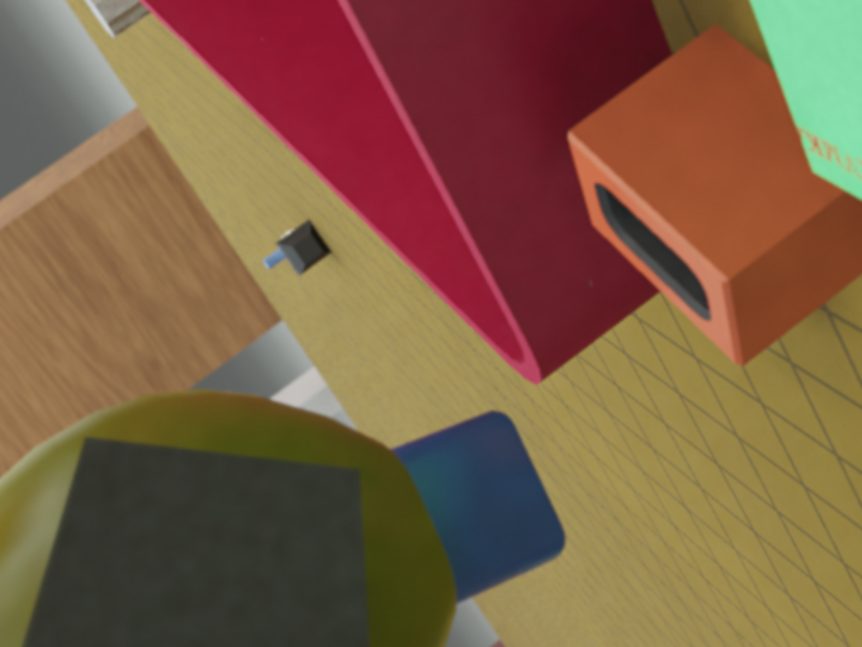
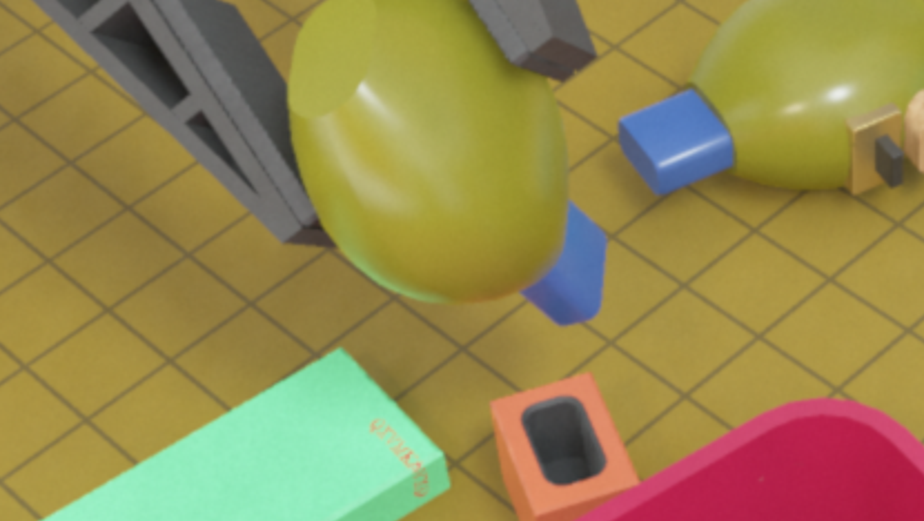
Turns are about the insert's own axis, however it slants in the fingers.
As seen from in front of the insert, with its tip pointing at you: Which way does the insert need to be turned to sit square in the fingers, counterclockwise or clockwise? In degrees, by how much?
clockwise, 27°

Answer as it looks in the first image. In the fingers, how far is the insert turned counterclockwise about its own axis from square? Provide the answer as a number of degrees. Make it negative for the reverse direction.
-27

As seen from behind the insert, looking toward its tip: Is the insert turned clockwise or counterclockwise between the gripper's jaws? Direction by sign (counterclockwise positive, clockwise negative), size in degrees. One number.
-27
